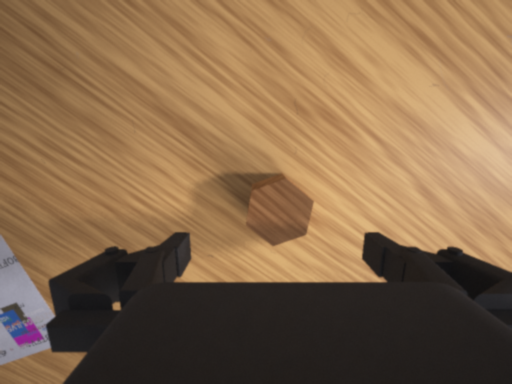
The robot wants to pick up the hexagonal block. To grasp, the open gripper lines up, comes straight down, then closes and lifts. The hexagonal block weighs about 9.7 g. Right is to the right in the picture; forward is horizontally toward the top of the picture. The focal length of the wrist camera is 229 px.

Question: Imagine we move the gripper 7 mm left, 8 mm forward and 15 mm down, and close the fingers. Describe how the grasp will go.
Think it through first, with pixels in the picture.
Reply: Open fingertips: (185, 219) and (338, 219)
Their height above the table: 12 mm
Way in: clear.
The fingers overlap it by 7 mm from their tips.
Width at the pads: 32 mm
Once gripped, the pads press on it head-on.
Weight: about 9.7 g
Center of mass: (277, 208), 5 mm horizontally from the middle of where it's gripped
The pads can hold that.
Answer: It's held firmly, and lifts cleanly.
